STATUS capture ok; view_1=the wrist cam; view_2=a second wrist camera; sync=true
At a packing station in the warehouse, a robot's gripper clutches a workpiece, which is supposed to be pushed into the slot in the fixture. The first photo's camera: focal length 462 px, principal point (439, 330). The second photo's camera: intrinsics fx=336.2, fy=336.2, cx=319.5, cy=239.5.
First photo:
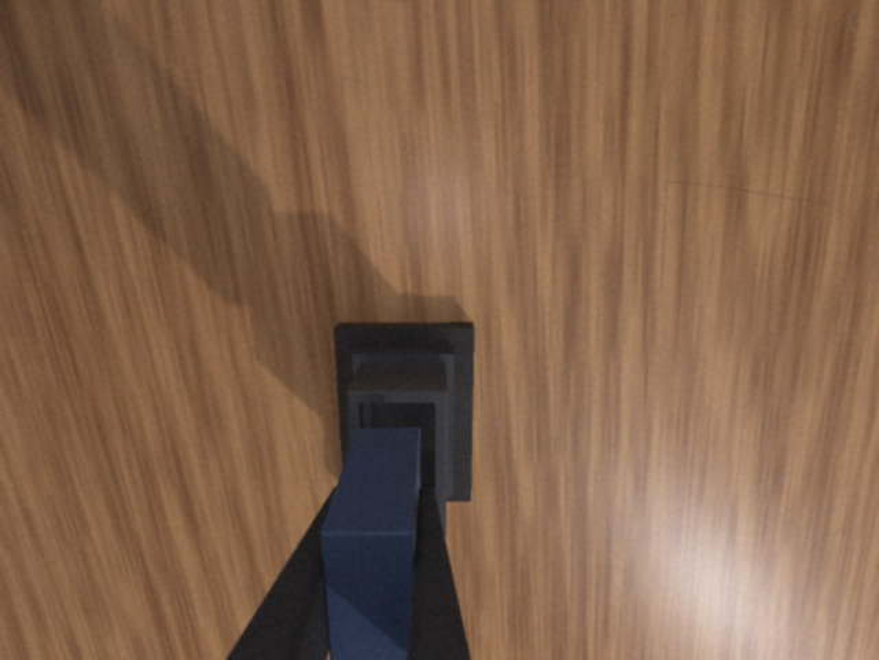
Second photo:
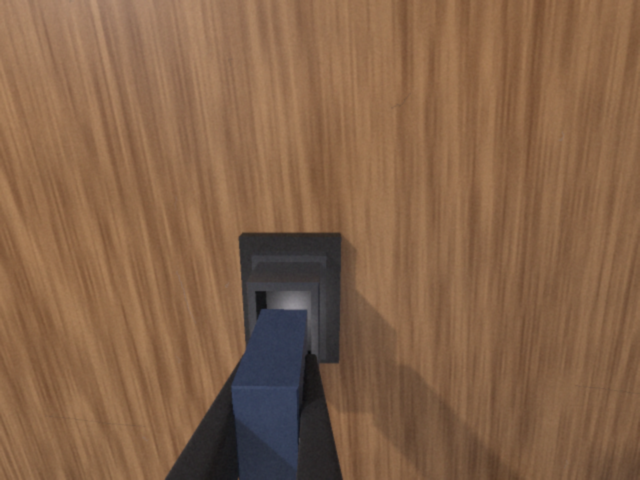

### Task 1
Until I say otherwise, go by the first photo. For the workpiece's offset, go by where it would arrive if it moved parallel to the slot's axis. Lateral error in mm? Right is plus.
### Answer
-1.0 mm

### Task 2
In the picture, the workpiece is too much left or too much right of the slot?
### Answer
Too much left

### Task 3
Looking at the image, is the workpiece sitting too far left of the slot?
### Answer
Yes
